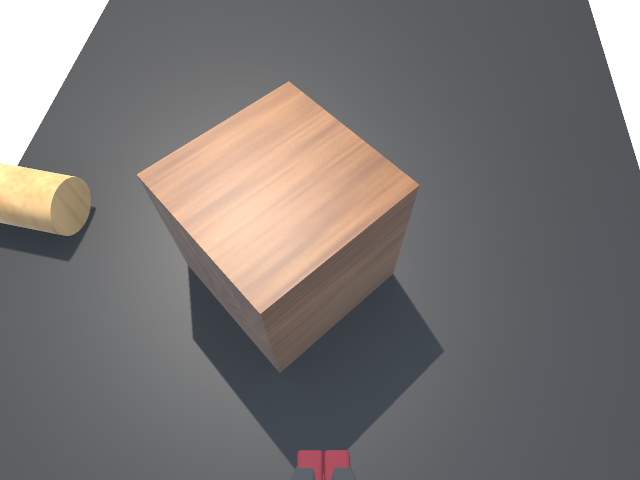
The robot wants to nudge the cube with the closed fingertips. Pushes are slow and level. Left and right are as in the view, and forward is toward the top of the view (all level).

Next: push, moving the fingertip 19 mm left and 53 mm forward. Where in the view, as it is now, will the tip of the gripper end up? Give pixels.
(262, 274)

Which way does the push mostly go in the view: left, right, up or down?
up

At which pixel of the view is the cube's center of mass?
(284, 231)

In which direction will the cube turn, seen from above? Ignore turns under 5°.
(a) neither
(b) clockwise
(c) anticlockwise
b

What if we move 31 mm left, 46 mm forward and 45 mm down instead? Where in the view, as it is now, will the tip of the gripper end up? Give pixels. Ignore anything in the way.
(244, 340)

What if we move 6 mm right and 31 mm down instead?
(342, 467)

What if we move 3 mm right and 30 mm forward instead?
(331, 343)
